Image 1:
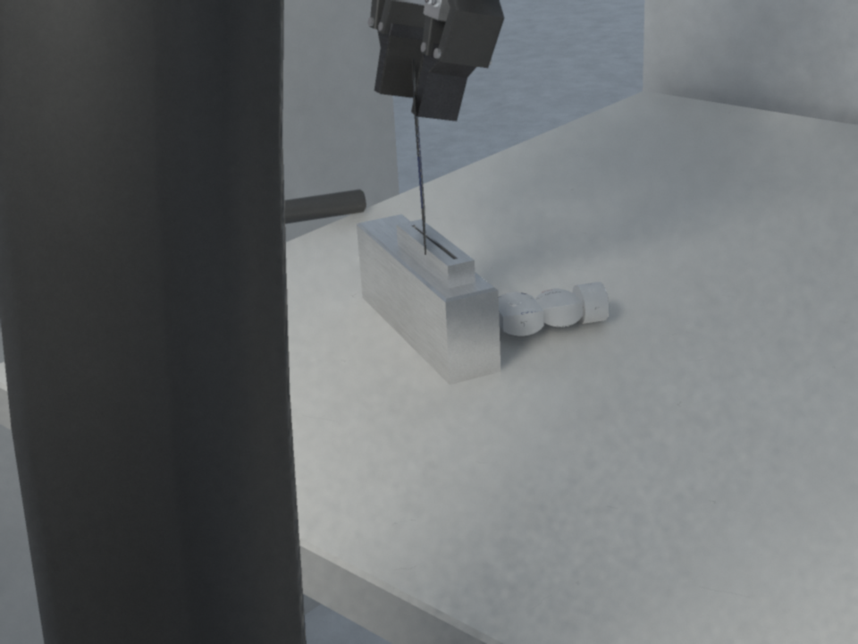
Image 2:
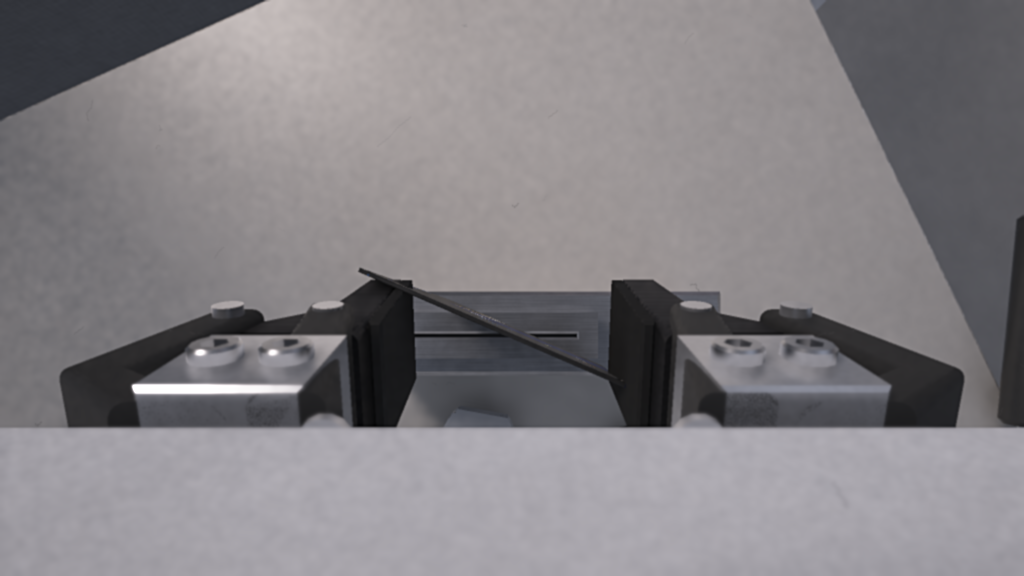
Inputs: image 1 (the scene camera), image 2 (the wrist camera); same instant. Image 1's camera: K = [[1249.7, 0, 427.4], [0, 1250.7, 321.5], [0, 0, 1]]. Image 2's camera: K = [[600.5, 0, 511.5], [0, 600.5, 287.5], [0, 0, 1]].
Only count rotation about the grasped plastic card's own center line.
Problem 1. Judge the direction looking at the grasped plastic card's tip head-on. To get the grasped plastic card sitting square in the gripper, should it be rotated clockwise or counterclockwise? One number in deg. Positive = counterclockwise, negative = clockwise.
-23

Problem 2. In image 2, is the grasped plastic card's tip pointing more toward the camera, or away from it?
Away

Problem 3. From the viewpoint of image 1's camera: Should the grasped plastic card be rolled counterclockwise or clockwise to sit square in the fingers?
Counterclockwise
